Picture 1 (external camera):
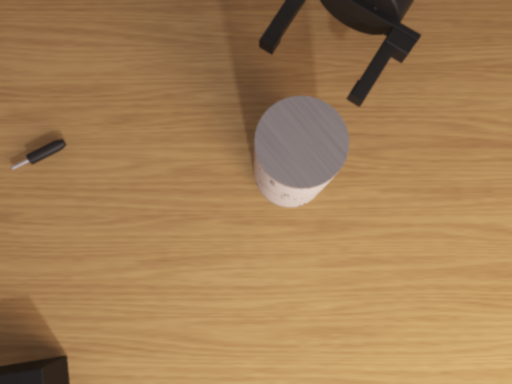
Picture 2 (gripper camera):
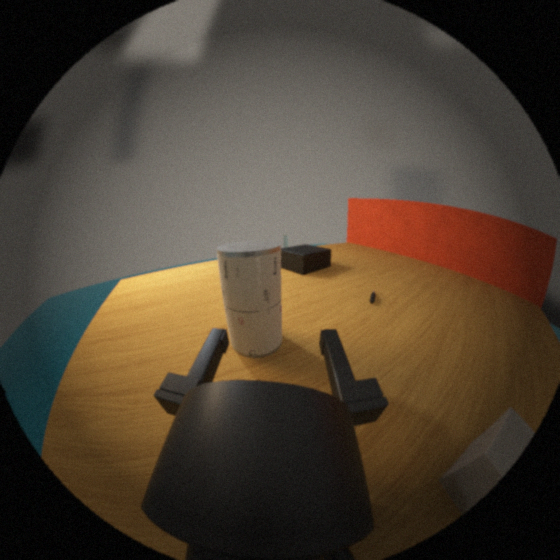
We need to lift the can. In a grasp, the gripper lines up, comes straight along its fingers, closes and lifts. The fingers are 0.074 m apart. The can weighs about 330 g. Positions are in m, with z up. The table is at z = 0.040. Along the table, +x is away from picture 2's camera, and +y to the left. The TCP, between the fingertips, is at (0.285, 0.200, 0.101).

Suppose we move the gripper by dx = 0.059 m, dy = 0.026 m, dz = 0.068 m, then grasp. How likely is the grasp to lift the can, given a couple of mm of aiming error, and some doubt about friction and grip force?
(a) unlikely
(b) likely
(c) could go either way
a

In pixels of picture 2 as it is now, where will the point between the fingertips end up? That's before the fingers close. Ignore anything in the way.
(246, 239)

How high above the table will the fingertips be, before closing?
0.129 m

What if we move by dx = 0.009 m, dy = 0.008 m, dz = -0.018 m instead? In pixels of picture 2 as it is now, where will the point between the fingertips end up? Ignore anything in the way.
(265, 347)

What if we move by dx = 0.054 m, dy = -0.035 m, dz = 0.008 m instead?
(308, 297)

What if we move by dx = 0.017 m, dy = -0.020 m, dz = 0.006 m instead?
(296, 319)

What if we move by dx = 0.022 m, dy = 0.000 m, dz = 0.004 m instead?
(273, 319)

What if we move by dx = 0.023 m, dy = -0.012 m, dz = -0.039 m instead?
(286, 352)

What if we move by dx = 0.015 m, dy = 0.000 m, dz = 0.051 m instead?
(271, 269)

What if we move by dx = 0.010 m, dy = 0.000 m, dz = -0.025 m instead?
(274, 352)

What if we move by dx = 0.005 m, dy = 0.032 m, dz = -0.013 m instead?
(236, 345)
